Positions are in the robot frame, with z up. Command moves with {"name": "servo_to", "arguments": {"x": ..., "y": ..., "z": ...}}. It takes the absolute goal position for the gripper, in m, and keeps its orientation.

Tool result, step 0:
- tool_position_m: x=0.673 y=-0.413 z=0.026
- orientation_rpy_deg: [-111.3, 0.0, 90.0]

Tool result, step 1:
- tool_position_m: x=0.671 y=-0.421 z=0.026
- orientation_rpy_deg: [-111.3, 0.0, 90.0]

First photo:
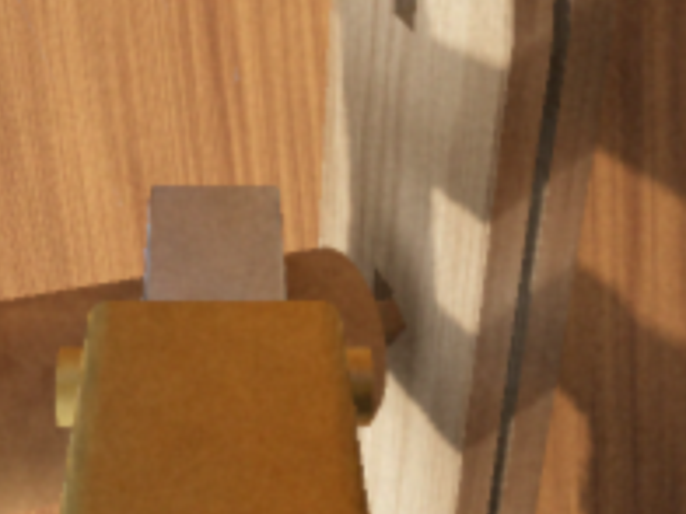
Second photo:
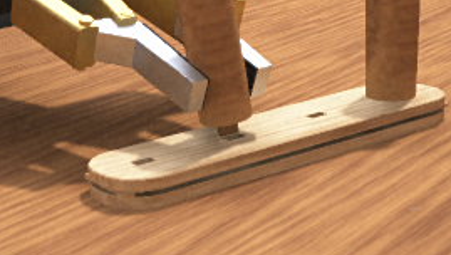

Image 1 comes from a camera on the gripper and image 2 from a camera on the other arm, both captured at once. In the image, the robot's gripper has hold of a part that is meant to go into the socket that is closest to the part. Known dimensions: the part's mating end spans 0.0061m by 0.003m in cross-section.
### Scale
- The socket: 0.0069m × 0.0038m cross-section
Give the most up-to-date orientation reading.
[-111.3, 0.0, 90.0]
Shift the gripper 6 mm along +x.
{"name": "servo_to", "arguments": {"x": 0.677, "y": -0.421, "z": 0.026}}
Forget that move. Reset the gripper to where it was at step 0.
{"name": "servo_to", "arguments": {"x": 0.673, "y": -0.413, "z": 0.026}}
